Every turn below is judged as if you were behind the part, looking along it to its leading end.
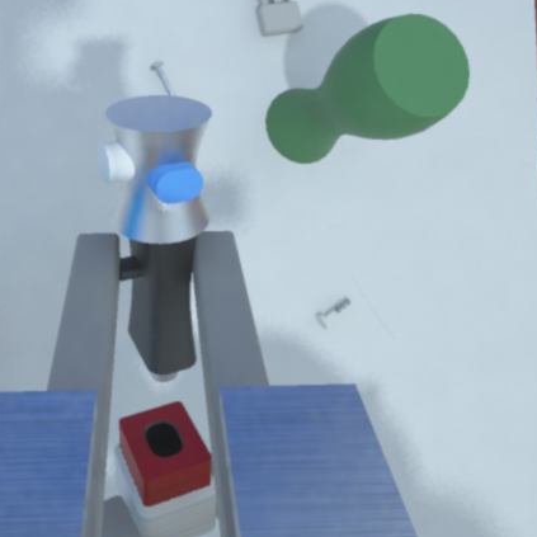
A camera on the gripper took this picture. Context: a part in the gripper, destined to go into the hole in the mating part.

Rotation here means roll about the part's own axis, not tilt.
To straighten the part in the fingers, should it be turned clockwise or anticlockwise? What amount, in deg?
20° clockwise
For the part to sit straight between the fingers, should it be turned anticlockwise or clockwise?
clockwise
